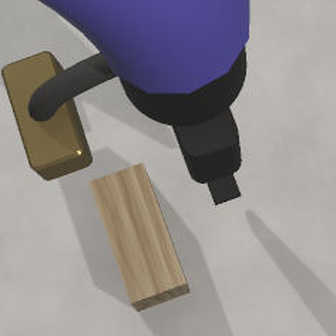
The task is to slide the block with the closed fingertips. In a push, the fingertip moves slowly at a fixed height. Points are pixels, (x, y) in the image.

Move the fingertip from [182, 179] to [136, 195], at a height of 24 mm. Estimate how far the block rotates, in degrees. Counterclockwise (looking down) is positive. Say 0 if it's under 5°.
15
